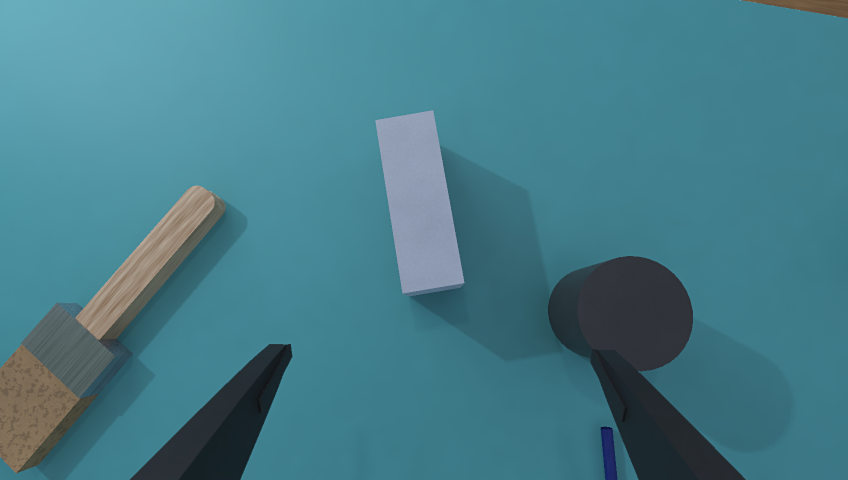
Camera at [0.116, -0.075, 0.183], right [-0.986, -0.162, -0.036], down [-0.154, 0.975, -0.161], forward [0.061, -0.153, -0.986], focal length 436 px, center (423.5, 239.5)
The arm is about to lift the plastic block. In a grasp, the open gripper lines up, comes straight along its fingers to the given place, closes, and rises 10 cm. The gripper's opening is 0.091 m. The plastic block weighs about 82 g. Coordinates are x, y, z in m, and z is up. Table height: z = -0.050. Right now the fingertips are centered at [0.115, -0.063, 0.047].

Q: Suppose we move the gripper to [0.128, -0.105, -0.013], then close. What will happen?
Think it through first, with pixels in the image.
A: Open fingertips: [325, 240] and [524, 242]
Their height above the table: 0.037 m
Way in: clear.
The fingers overlap it by 0.004 m from their tips.
Width at the pads: 0.028 m
Once gripped, the pads press on it about 10° from head-on.
Weight: about 82 g
Center of mass: [420, 208]
The pads can hold that.
Answer: It's held firmly, and lifts cleanly.

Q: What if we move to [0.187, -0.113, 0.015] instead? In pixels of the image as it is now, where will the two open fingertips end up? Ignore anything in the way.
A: [171, 188] and [393, 189]

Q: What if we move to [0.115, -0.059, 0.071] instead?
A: [256, 372] and [623, 380]

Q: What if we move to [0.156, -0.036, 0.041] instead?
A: [156, 412] and [441, 418]

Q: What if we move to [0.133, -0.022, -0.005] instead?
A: [270, 431] and [491, 437]

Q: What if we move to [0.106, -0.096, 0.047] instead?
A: [340, 247] and [630, 250]

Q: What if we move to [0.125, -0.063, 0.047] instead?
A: [260, 344] and [557, 349]

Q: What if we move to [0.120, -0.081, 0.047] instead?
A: [286, 288] and [578, 292]

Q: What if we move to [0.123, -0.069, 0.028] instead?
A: [289, 322] and [549, 326]
